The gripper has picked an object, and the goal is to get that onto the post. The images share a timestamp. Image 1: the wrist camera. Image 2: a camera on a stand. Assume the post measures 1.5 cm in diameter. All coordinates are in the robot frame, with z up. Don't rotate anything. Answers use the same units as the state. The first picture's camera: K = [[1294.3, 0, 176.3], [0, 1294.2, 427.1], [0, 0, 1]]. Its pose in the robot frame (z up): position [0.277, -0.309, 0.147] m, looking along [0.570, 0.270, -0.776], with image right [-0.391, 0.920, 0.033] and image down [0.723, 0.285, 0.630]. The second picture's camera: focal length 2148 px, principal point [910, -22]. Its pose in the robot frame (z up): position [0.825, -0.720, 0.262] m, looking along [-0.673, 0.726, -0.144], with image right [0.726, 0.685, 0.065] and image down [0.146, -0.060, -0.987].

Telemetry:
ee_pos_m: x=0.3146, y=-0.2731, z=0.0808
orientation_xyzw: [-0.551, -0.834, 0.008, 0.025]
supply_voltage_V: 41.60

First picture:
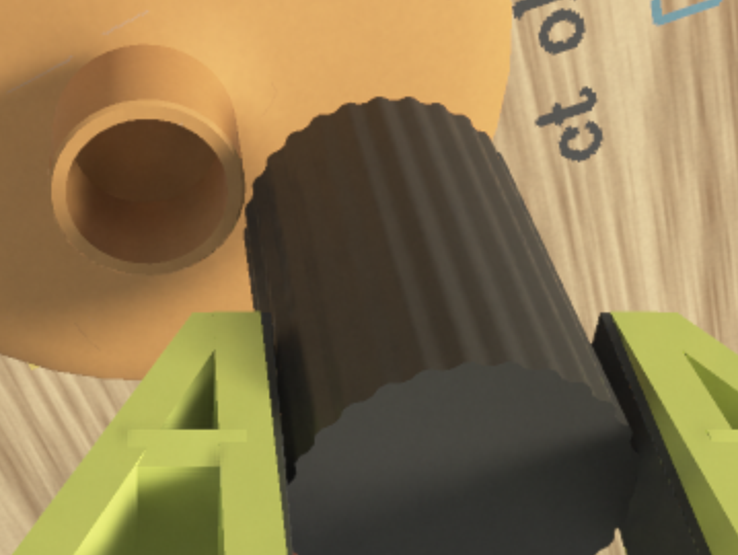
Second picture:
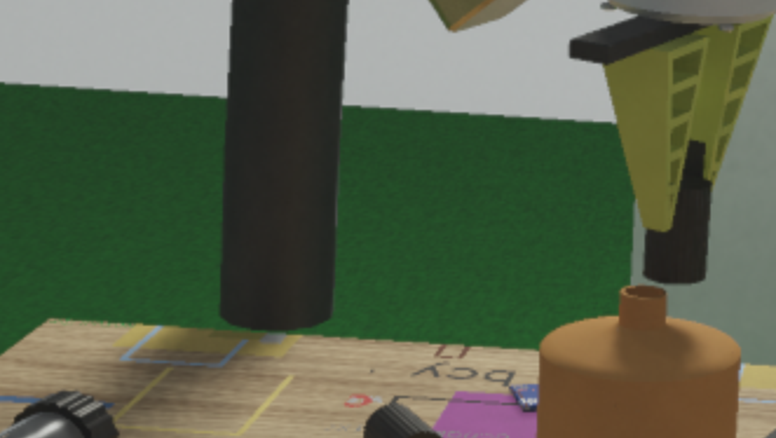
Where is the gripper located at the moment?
x=0.3146, y=-0.2731, z=0.0808
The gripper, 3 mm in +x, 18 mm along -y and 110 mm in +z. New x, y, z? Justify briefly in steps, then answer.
Now at x=0.3146, y=-0.2731, z=0.0808
Move by x=0.0030, y=-0.0180, z=0.1100
x: 0.3146 + 0.0030 = 0.3176
y: -0.2731 - 0.0180 = -0.2911
z: 0.0808 + 0.1100 = 0.1908
So: x=0.3176, y=-0.2911, z=0.1908
